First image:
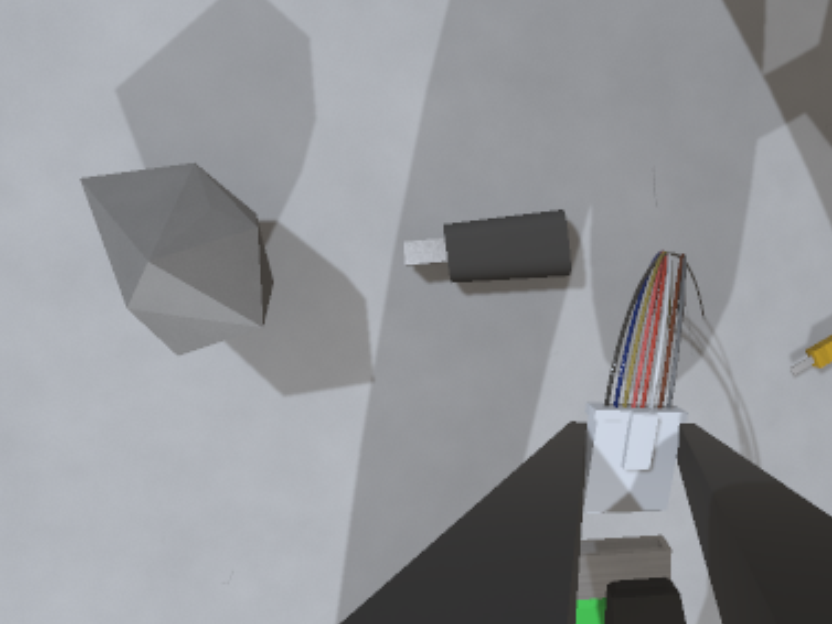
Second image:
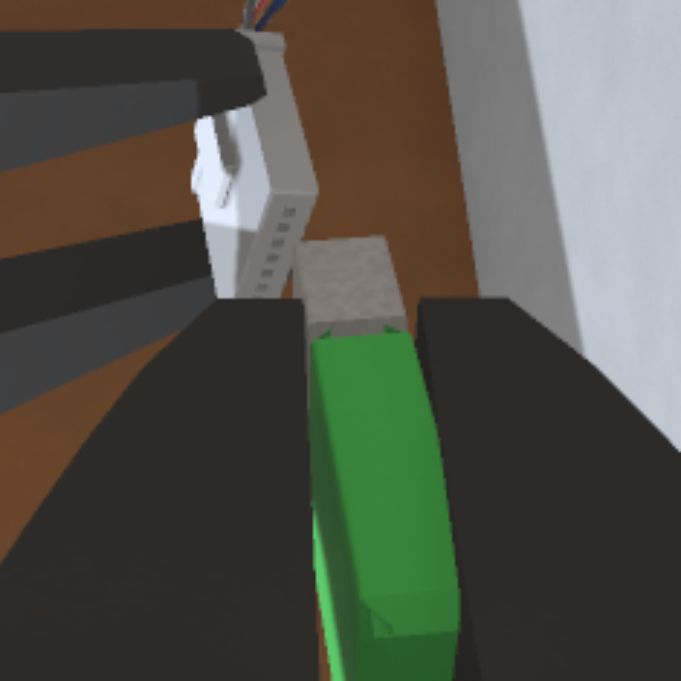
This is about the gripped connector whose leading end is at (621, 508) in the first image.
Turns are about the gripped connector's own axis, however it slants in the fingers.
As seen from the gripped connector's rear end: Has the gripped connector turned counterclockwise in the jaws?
Yes
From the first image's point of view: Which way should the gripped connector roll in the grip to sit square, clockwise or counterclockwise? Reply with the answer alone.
Clockwise
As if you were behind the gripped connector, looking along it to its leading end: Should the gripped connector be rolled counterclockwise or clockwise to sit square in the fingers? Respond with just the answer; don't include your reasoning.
Clockwise
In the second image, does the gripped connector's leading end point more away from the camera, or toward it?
Toward
